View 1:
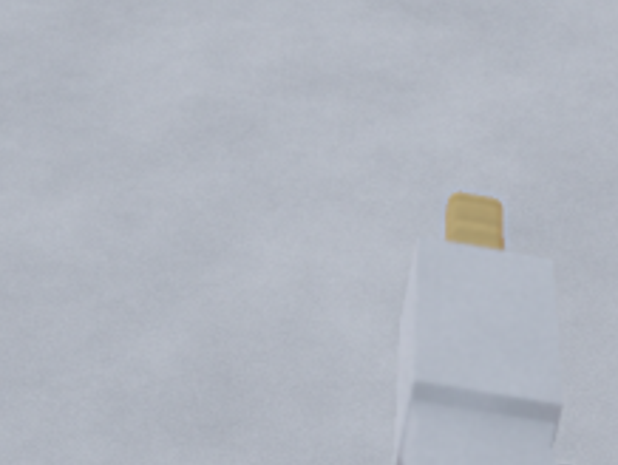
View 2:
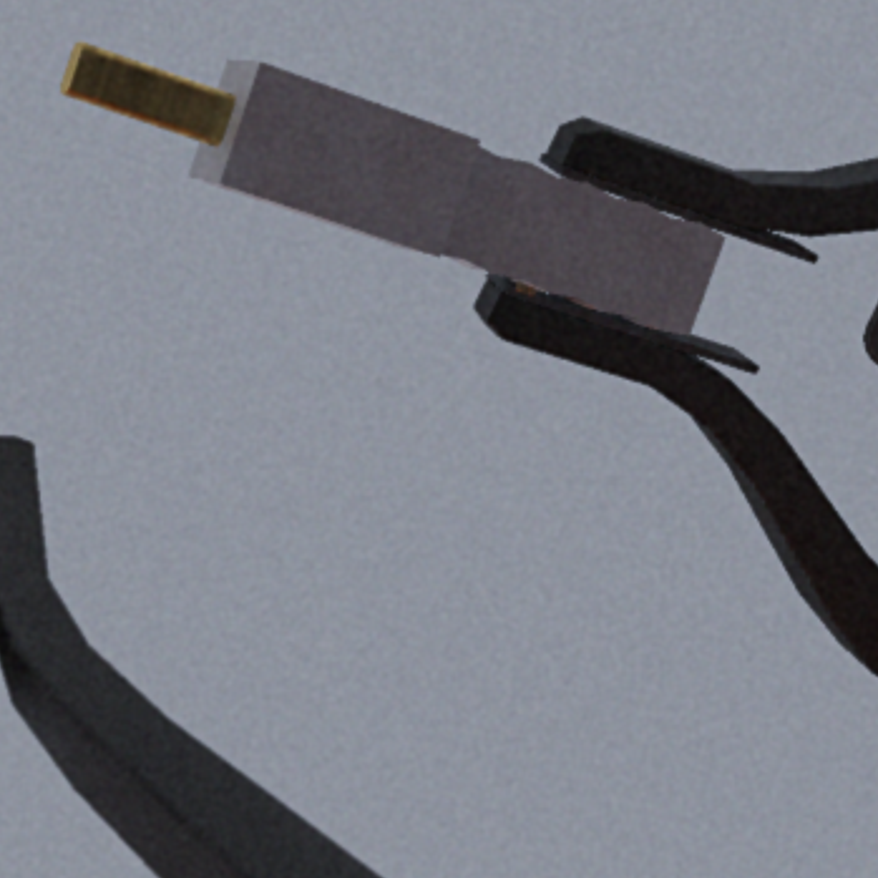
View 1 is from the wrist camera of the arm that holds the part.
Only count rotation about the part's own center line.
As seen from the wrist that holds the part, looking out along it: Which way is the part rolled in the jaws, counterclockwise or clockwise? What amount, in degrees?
clockwise, 13.2 degrees
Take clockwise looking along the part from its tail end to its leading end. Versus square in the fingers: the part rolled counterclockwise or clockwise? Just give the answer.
clockwise
